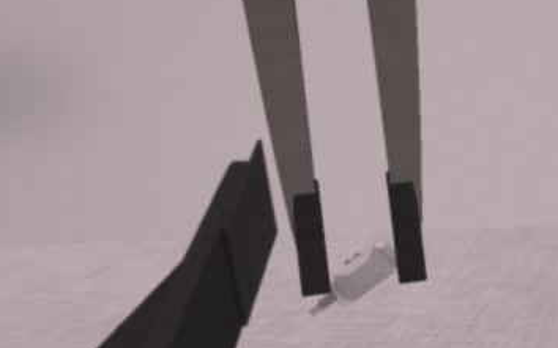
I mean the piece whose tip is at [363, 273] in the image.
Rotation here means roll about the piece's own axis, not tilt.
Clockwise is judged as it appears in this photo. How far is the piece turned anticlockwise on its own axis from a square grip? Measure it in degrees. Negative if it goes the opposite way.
30
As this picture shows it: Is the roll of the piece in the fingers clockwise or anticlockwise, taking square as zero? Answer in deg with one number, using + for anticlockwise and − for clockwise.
30
